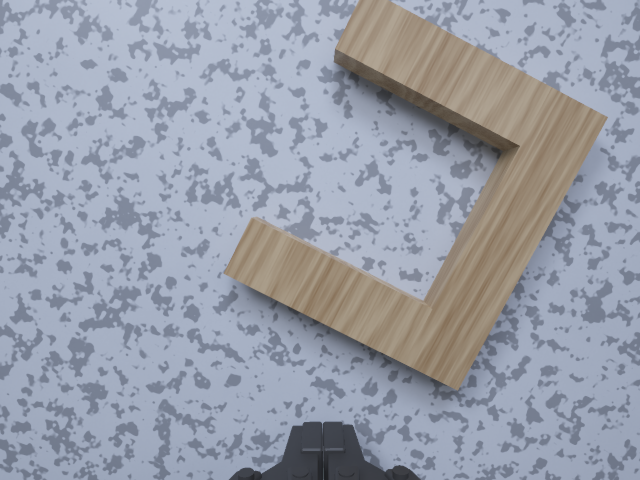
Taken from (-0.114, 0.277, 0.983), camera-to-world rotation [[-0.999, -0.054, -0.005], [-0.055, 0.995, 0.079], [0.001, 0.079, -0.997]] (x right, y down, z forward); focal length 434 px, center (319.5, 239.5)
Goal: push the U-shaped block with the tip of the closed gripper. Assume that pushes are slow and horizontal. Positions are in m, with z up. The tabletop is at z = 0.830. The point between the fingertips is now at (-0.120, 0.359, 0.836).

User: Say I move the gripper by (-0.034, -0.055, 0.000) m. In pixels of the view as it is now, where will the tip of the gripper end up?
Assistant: (432, 290)

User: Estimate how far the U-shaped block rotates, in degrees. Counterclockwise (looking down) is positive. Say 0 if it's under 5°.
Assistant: 13

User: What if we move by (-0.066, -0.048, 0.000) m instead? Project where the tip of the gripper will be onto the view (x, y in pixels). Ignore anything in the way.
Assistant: (521, 313)

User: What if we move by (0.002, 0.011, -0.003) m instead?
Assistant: (315, 463)
